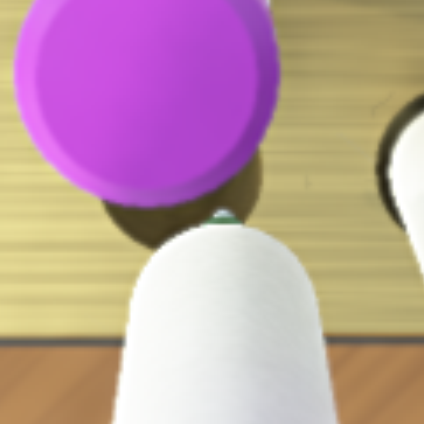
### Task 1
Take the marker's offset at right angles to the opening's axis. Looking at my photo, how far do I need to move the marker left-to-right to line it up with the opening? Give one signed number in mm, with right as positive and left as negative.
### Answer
-3.5 mm
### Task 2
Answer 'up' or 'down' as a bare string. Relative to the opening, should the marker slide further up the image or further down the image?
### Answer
down
